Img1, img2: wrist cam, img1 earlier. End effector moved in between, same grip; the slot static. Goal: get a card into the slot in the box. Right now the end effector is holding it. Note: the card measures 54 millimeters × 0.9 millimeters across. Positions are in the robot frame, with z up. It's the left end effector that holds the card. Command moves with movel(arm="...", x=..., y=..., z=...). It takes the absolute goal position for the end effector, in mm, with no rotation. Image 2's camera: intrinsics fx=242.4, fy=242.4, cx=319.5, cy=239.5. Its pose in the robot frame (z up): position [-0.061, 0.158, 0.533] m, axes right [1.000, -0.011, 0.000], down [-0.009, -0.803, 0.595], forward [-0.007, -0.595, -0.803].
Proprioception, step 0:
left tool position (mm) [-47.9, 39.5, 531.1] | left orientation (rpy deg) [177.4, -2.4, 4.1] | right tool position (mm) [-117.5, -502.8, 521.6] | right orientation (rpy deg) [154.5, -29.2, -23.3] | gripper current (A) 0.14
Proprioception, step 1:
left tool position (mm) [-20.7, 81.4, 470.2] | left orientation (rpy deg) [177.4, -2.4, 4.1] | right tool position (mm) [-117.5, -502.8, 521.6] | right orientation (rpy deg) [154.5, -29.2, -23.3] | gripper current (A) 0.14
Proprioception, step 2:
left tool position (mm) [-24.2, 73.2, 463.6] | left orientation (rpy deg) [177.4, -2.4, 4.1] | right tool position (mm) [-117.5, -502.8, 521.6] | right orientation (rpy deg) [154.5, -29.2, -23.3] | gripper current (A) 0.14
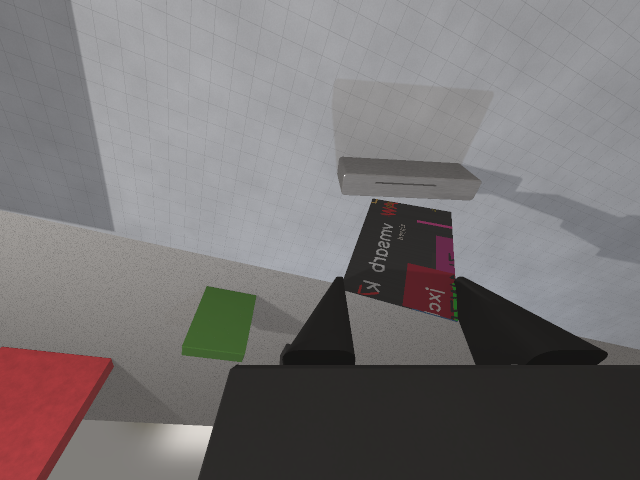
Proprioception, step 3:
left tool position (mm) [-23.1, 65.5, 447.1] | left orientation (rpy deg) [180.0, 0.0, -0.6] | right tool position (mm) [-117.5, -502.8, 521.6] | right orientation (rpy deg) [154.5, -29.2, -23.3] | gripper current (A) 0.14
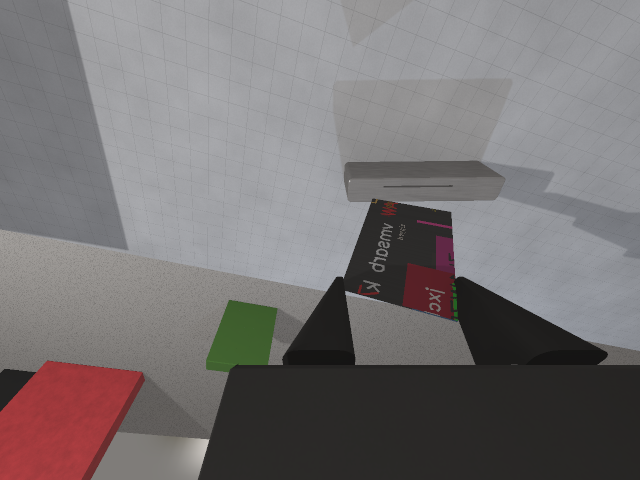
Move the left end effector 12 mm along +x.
movel(arm="left", x=-11.1, y=65.5, z=447.1)
